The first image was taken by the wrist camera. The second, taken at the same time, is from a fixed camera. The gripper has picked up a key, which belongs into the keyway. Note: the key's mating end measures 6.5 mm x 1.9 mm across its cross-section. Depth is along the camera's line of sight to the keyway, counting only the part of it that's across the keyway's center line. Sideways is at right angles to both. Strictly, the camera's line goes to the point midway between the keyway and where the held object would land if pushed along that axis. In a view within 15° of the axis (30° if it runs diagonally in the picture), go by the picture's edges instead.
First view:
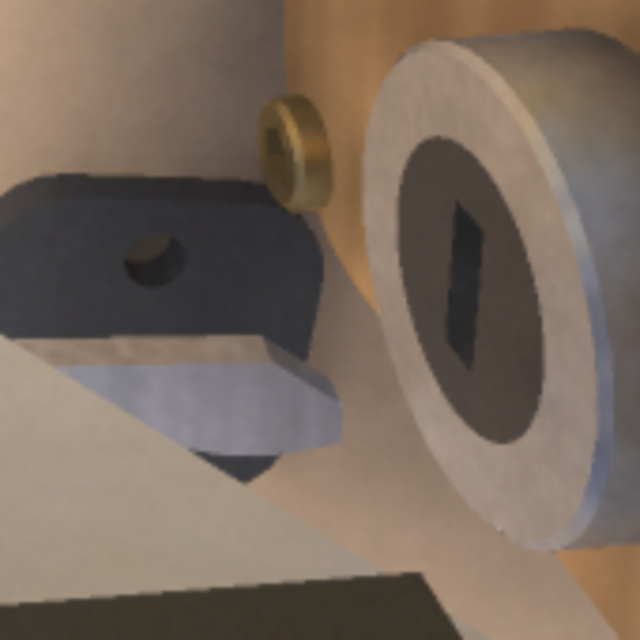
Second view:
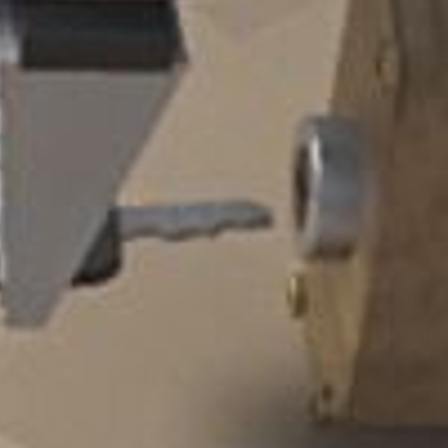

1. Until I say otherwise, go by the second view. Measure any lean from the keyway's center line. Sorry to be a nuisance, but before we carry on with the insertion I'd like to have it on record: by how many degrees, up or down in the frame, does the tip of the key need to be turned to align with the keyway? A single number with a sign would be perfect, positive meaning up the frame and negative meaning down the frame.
-4°

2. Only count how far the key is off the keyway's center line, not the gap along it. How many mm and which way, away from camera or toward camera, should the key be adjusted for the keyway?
4.5 mm away from the camera.

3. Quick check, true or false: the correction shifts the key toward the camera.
False

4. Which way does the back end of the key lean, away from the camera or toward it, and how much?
Away from the camera, 3 degrees.

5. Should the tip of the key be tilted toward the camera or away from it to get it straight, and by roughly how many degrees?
Away from the camera, 3°
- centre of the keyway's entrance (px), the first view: (465, 286)
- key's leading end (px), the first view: (334, 410)
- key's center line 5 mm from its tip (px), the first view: (216, 412)
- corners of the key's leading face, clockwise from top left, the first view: (328, 377), (343, 406), (341, 444), (326, 415)
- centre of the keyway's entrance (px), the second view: (301, 188)
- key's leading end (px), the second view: (272, 217)
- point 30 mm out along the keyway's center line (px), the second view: (89, 185)
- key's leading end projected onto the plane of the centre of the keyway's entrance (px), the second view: (307, 218)
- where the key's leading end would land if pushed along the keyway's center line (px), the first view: (450, 401)

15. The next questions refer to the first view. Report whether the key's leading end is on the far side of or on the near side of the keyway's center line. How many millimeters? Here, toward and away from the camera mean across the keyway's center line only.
far side, 4.2 mm

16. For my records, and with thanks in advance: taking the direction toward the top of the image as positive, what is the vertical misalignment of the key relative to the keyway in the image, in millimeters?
-4.6 mm
